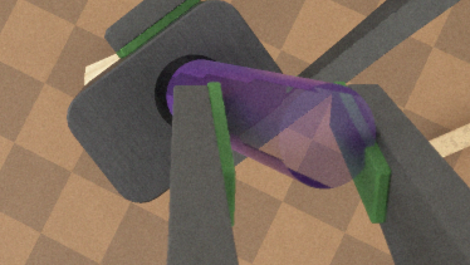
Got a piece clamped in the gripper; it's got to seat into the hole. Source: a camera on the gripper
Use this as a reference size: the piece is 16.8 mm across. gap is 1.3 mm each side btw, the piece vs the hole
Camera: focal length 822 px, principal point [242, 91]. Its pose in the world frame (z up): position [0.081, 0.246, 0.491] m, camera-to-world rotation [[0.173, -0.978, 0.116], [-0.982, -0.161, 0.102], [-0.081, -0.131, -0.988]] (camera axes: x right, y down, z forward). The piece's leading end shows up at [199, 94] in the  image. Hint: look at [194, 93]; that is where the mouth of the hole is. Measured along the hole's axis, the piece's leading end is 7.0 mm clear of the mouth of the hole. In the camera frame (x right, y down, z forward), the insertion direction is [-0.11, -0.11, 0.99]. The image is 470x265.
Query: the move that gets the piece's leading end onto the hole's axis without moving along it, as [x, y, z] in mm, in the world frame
[-0.8, 0.9, 0.1]
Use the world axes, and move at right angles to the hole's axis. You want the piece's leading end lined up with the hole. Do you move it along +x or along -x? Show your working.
Move right ≈ -1.1 mm, along [0.20, -0.96, -0.19]
Move toward the bottom of the picture ≈ 0.6 mm, along [-0.96, -0.15, -0.24]
x: -1.1 × 0.2 + 0.6 × -0.96 = -0.8 mm
=> -x
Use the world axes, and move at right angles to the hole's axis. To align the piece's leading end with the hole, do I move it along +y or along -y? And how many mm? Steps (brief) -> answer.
Move right ≈ -1.1 mm, along [0.20, -0.96, -0.19]
Move toward the bottom of the picture ≈ 0.6 mm, along [-0.96, -0.15, -0.24]
y: -1.1 × -0.96 + 0.6 × -0.15 = 1.0 mm
=> +y, 1.0 mm
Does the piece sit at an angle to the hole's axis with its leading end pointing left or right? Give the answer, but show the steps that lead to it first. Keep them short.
Leading end at [199, 94]
50 mm back along its center line: [278, 120]
If it were straight, that would be at [215, 125]
The difference has a component of 63.8 px right
At about 5.53 px/mm, that's 63.8 / 5.53 = 11.5 mm
Its tail end leans asin(11.5 / 50) = 13° that way, so its leading end points left
=> left
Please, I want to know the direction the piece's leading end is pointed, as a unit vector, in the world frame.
[0.14, 0.44, -0.89]
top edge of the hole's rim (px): [193, 54]
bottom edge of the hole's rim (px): [194, 132]
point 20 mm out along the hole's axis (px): [198, 103]
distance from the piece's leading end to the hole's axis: 1.2 mm
